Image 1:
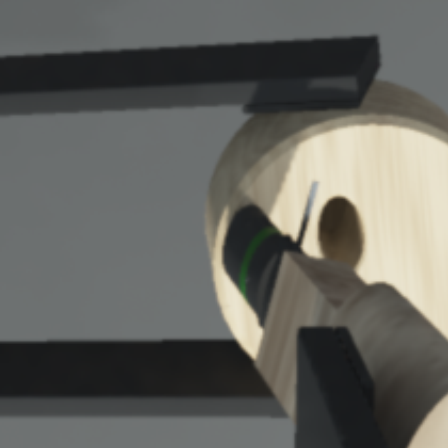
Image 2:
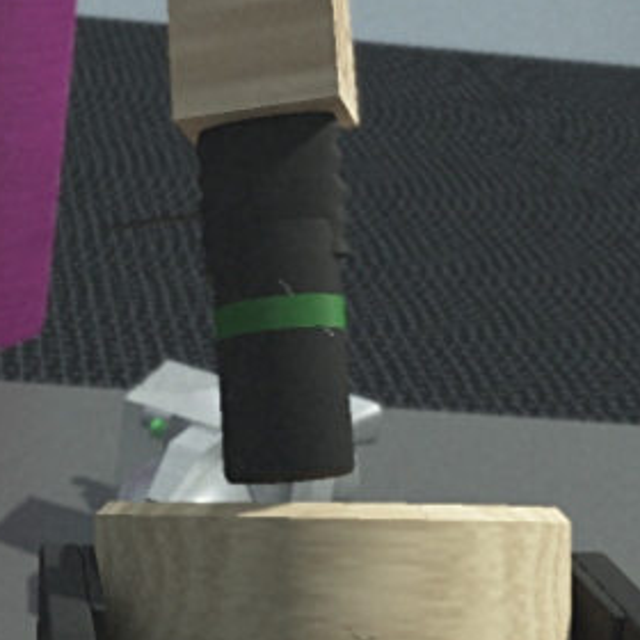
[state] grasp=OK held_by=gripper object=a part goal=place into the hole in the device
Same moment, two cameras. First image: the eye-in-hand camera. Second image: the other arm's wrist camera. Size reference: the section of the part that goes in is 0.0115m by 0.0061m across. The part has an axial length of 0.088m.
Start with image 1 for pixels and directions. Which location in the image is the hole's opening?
(341, 235)

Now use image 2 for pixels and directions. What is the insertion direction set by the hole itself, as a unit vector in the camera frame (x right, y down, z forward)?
[-0.02, 0.99, -0.11]

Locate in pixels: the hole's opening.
(284, 504)

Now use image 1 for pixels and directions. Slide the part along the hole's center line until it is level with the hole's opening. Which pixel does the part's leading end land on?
(241, 236)

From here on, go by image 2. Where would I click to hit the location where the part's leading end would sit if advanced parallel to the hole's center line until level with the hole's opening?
(289, 502)

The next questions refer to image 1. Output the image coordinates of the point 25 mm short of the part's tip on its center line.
(286, 295)

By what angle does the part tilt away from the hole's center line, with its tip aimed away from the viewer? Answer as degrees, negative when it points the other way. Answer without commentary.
+1

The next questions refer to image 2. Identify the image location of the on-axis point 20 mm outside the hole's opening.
(286, 290)

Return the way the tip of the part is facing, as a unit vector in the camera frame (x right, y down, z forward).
[0.04, 0.97, -0.26]

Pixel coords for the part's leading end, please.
(289, 477)

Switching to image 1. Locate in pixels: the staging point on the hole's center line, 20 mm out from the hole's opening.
(361, 287)

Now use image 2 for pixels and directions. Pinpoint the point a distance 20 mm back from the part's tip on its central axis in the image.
(274, 253)

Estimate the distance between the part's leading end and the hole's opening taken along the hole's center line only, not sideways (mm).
2.2

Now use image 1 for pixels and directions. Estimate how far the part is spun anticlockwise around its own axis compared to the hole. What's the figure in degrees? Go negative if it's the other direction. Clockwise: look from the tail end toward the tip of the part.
-22

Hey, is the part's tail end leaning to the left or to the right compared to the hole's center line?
Right

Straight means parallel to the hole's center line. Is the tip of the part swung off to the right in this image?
No.

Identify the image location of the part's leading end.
(243, 241)

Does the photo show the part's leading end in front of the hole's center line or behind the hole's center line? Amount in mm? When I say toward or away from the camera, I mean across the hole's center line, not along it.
4.5 mm in front
